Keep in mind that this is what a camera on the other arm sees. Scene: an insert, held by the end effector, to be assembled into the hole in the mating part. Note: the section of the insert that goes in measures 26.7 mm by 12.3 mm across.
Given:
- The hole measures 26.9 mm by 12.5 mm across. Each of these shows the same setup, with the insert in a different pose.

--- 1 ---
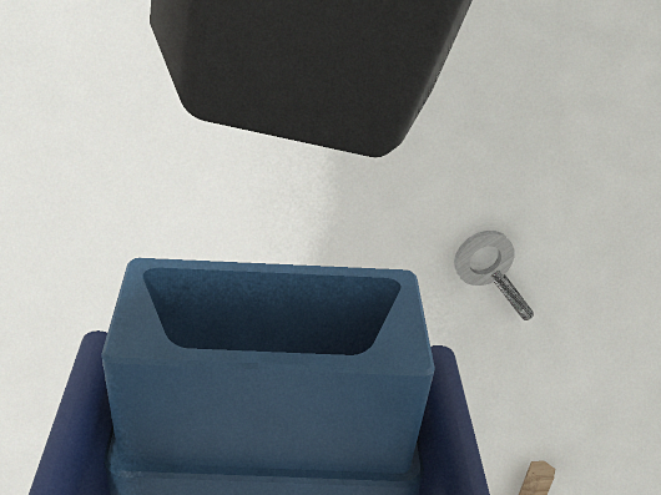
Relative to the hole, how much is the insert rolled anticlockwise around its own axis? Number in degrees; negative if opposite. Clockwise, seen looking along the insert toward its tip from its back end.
0
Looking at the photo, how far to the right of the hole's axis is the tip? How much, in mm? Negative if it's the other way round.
0.9
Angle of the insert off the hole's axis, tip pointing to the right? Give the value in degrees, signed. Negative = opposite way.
-11
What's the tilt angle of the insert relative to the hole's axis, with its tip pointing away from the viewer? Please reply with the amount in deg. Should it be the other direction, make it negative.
12
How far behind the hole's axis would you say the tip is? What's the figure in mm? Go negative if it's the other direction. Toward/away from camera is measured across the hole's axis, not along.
6.8
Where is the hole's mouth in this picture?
(271, 309)
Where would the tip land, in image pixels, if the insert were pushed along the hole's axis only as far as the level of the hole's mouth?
(282, 270)
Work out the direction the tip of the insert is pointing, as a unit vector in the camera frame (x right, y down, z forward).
[-0.23, 0.55, 0.80]
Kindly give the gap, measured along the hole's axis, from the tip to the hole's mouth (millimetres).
18.7

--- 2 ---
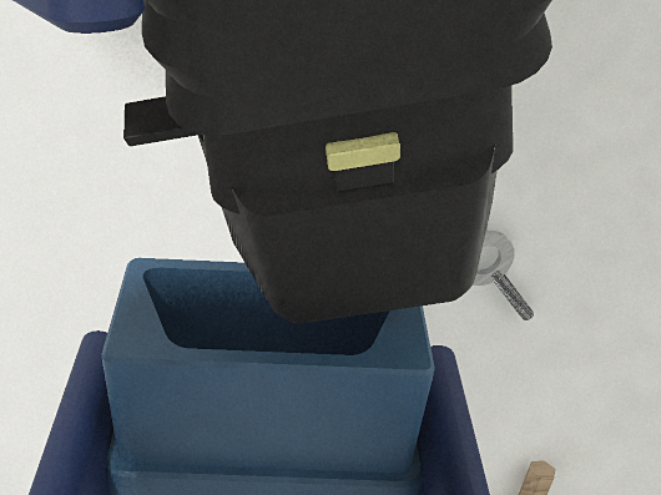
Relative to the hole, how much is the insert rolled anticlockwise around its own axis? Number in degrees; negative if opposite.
4
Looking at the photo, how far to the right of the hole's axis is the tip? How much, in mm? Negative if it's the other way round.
9.1
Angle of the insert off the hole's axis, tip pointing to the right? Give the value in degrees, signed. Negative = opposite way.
9
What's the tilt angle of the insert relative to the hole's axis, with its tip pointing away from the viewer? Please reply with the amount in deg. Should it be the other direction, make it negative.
20
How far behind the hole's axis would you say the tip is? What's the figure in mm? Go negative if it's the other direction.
4.3
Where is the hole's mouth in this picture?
(271, 309)
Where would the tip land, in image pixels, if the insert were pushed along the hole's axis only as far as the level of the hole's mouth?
(363, 292)
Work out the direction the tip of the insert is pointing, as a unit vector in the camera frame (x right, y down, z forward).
[0.14, 0.46, 0.87]
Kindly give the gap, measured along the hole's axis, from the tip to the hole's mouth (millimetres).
3.5

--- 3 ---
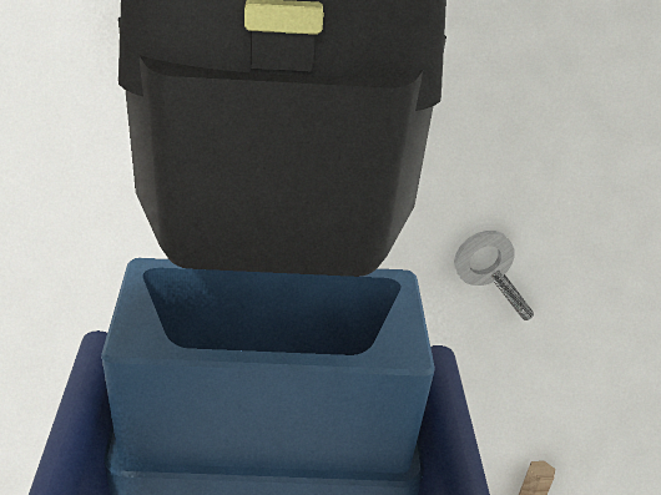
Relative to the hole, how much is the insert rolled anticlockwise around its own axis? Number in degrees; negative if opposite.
0
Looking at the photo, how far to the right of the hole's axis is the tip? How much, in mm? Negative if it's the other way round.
0.0
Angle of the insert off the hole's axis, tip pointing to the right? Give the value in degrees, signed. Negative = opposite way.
0
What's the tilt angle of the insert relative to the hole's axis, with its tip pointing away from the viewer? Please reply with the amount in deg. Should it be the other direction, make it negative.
0
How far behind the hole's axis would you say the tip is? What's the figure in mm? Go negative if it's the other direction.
0.0
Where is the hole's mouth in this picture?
(271, 309)
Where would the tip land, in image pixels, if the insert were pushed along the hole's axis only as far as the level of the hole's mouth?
(271, 309)
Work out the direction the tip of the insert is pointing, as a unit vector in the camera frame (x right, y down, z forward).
[-0.05, 0.73, 0.69]
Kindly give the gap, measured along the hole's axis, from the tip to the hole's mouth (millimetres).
8.7
